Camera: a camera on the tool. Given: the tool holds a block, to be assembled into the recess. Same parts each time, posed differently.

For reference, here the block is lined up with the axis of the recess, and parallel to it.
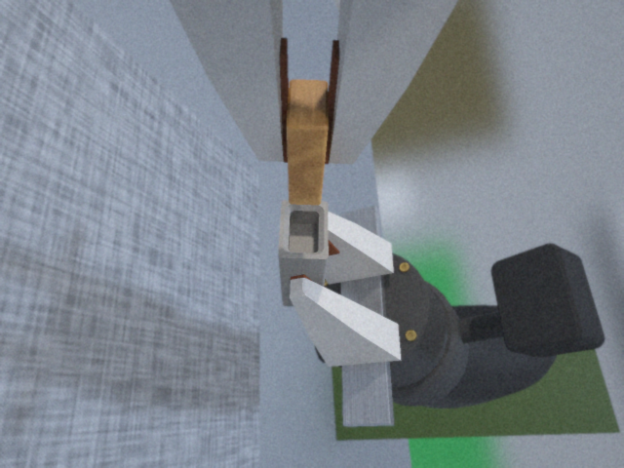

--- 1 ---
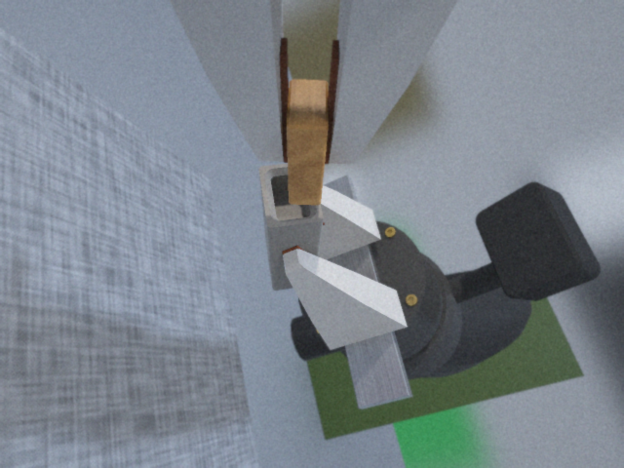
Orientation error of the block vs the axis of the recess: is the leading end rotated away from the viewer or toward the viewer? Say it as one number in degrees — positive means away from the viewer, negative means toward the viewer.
1.0

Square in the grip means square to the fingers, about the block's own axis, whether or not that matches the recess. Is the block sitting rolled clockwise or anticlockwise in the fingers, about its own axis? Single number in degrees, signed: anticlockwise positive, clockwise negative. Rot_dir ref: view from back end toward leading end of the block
0.0

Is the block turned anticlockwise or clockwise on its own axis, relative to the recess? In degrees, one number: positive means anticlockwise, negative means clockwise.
-11.2

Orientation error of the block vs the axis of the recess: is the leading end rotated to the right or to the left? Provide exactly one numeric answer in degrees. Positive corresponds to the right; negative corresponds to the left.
1.0

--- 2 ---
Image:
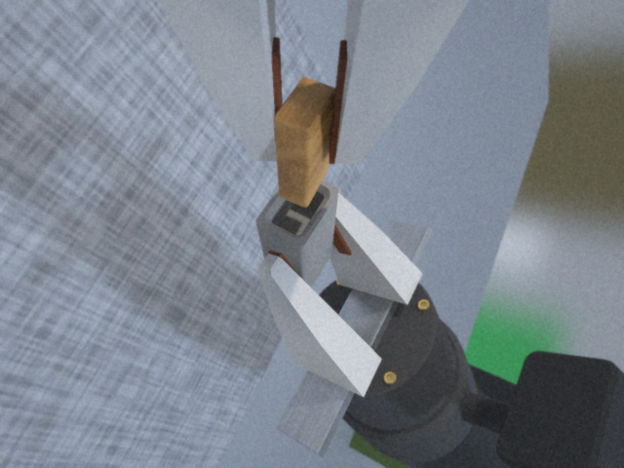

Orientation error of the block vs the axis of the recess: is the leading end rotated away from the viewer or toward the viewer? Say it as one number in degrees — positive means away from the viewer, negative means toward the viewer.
-1.9

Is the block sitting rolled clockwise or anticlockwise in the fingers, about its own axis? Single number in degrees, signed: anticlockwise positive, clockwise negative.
-24.0

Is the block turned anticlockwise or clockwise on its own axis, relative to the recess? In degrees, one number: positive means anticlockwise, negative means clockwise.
4.4

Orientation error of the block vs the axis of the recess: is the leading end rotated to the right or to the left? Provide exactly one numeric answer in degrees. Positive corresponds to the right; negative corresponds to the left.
-1.4

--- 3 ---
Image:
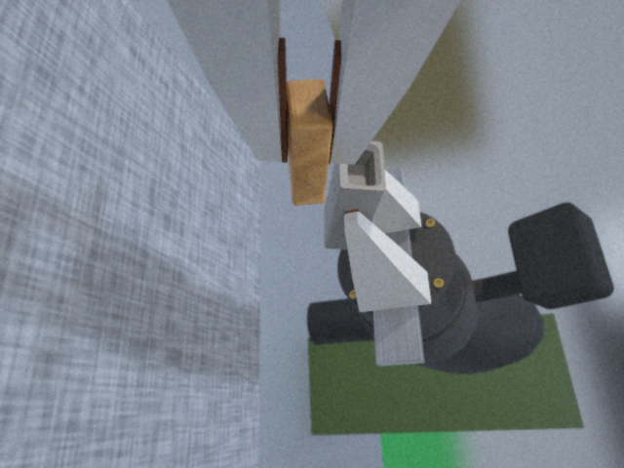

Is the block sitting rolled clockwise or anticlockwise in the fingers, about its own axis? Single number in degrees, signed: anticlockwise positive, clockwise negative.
7.5

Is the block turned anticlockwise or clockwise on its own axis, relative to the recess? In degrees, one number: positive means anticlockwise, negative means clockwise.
7.5

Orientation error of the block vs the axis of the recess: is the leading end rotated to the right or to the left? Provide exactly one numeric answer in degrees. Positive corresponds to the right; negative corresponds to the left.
3.6

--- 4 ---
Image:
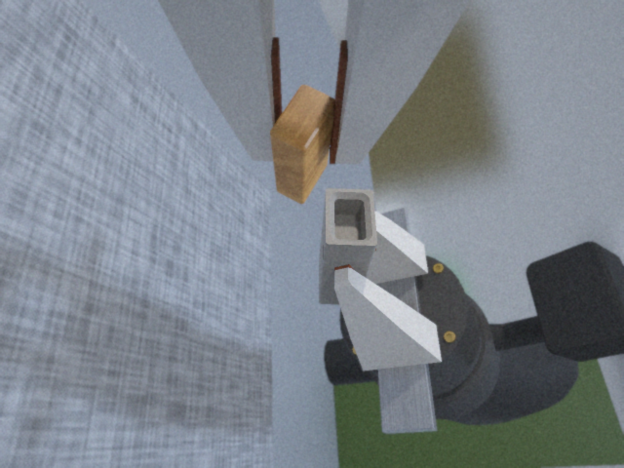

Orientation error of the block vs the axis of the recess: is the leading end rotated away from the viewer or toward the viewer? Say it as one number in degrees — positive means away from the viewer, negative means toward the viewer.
14.3

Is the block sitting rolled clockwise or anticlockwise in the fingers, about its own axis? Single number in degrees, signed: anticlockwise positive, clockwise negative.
-27.4

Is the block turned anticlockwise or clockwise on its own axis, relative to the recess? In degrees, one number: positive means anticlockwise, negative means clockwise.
-27.3

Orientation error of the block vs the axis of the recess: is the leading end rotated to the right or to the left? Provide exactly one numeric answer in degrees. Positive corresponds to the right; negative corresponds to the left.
-1.5

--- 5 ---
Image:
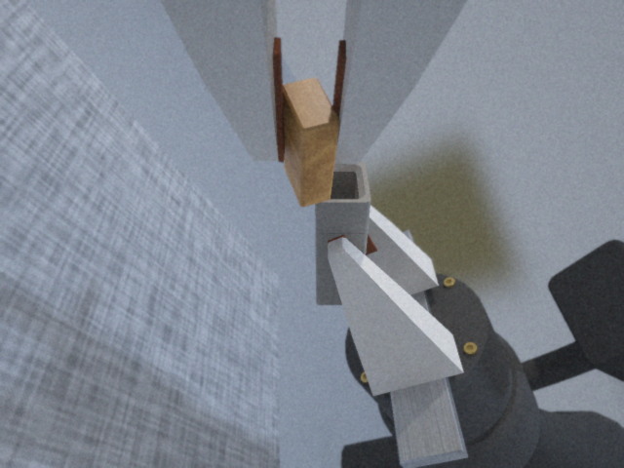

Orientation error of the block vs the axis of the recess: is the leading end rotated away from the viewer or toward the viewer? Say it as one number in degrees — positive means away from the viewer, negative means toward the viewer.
20.1

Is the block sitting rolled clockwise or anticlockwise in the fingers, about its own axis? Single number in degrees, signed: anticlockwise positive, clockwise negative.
21.4

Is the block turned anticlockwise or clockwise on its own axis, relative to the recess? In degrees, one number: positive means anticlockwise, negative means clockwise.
21.4

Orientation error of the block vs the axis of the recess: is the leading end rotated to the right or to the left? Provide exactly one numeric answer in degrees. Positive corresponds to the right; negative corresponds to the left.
-3.1
